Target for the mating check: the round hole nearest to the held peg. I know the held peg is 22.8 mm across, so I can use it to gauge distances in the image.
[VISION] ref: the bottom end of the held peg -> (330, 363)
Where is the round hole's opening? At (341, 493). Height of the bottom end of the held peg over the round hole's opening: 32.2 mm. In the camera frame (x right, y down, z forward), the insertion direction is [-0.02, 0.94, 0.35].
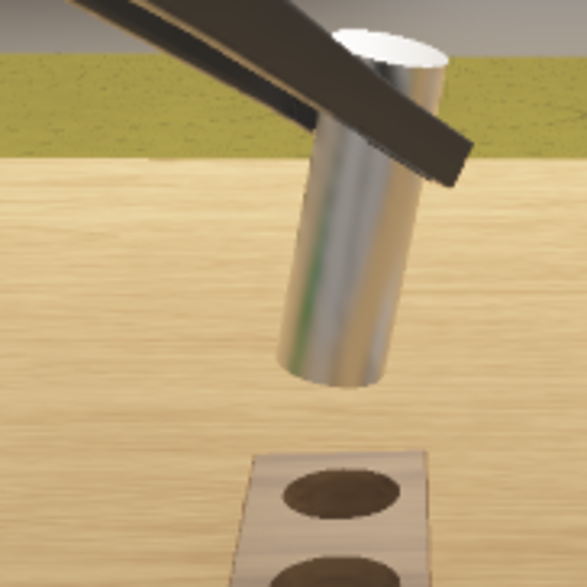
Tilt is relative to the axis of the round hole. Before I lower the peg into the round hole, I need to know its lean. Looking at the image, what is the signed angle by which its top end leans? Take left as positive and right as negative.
-11.5°
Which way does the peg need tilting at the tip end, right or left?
Right
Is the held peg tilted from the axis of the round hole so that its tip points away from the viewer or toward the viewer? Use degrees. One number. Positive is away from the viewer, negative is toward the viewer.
3.1
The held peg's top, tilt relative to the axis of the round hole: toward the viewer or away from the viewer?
toward
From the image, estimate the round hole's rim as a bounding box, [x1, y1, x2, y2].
[282, 468, 400, 519]
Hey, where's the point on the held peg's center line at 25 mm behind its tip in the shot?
(351, 252)
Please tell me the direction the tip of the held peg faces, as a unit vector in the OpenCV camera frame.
[-0.23, 0.90, 0.36]
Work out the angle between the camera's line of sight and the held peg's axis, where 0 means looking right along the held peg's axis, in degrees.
66.0
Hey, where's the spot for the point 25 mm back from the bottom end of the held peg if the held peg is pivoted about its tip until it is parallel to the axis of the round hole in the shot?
(326, 248)
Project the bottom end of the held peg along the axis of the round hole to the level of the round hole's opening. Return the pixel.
(335, 503)
